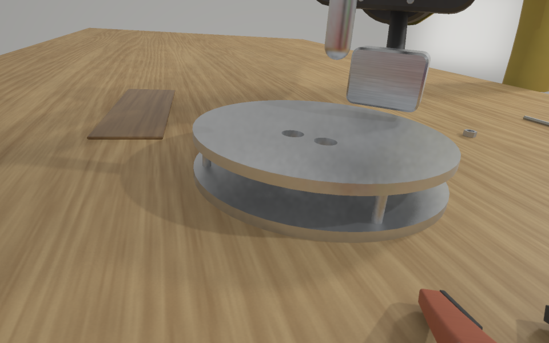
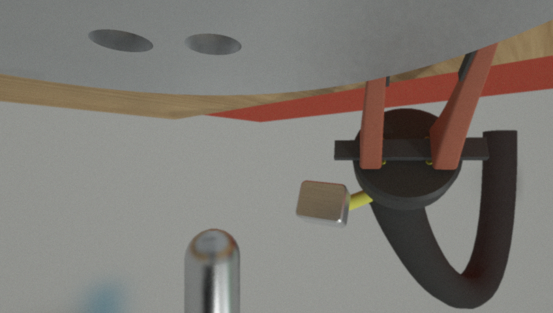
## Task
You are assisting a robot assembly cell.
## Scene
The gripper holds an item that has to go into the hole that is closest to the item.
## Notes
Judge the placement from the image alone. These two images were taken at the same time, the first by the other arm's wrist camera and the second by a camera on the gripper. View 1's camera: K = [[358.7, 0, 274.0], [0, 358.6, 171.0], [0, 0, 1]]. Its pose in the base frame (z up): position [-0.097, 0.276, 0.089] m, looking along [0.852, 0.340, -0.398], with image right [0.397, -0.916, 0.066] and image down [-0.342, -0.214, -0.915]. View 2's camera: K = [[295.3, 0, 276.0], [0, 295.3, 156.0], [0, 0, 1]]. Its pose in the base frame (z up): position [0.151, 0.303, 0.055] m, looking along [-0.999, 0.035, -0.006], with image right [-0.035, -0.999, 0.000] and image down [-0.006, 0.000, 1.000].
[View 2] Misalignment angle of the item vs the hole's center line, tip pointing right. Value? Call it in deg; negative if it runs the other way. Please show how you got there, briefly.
Tip at [212, 229]
10 mm back along its center line: [212, 273]
If it were straight, that would be at [212, 273]
The difference has a component of 0.1 px left
At about 4.47 px/mm, that's 0.1 / 4.47 = 0.0 mm
Its back end leans asin(0.0 / 10) = 0° that way
=> 0

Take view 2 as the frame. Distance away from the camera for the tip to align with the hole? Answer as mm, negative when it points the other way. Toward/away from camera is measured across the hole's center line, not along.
-0.1

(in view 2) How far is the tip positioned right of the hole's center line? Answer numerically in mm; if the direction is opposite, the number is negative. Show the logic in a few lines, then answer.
Tip at [212, 229], hole at [213, 45]
Gap along the axis ≈ 42.4 mm
Pushed straight in, it lands at [213, 45]
Its miss has a component of 0.3 px left
Scale that way ≈ 4.45 px/mm
Offset = 0.3 / 4.45 = 0.1 mm
=> -0.1

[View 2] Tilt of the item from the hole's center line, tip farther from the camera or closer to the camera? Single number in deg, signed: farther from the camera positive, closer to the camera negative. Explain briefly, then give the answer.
Tip at [212, 229]
10 mm back along its center line: [212, 273]
If it were straight, that would be at [212, 273]
The difference has a component of 0.1 px farther from the camera
At about 1.66 px/mm, that's 0.1 / 1.66 = 0.1 mm
Its back end leans asin(0.1 / 10) = 1° that way, so its tip points closer to the camera
=> -1
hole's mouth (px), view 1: [325, 141]
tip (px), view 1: [335, 59]
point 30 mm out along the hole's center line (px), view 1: [332, 85]
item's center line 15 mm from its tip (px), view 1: [340, 26]
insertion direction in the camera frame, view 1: [-0.07, 0.91, 0.40]
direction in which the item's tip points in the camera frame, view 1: [-0.06, 0.91, 0.40]
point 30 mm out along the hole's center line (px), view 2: [213, 175]
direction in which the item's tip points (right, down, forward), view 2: [0.00, -1.00, 0.00]
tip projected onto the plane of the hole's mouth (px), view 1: [325, 141]
